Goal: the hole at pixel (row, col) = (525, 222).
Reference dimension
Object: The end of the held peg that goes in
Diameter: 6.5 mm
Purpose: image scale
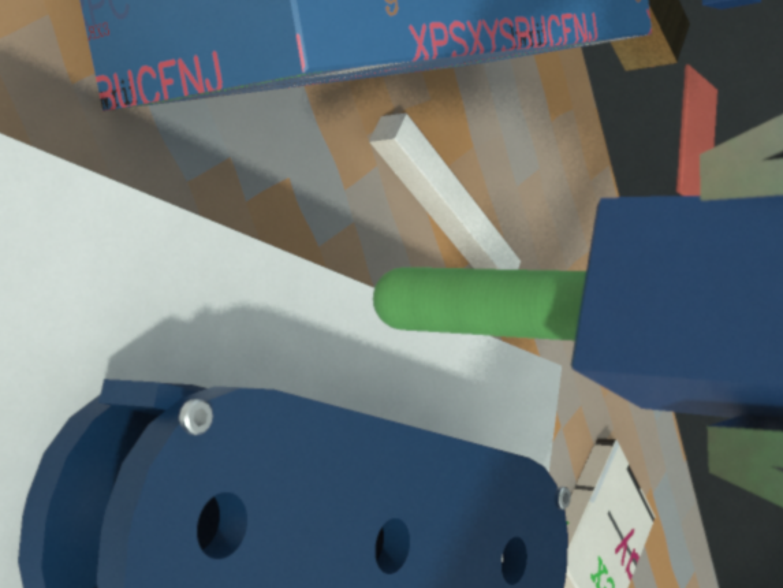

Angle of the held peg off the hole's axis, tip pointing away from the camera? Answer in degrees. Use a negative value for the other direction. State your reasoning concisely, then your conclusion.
If it were straight, the held peg would be seen about 49° from end-on
It's seen about 53° from end-on
Its tail end leans 53 - 49 = 4° farther from the camera, so its tip points closer to the camera
Answer: -4

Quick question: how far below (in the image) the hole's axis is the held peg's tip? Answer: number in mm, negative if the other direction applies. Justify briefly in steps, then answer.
Tip at (379,297), hole at (222,525)
Gap along the axis ≈ 25.7 mm
Pushed straight in, it lands at (215,299)
Its miss has a component of 224.4 px up in the image
Scale that way ≈ 8.5 px/mm
Offset = 224.4 / 8.5 = 26.4 mm
Answer: -26.4

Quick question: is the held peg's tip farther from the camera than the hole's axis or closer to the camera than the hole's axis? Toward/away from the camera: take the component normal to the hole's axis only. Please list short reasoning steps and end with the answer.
Tip at (379,297), hole at (222,525)
Gap along the axis ≈ 25.7 mm
Pushed straight in, it lands at (215,299)
Its miss has a component of 32.6 px closer to the camera
Scale that way ≈ 6.44 px/mm
Offset = 32.6 / 6.44 = 5.1 mm
Answer: Closer

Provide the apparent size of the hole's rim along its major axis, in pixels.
69 px

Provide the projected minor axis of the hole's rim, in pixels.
49 px

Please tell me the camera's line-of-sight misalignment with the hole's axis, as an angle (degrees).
42°

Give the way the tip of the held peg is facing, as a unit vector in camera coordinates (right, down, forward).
[-0.84, -0.02, 0.55]

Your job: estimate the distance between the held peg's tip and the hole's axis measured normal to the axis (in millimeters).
26.9 mm
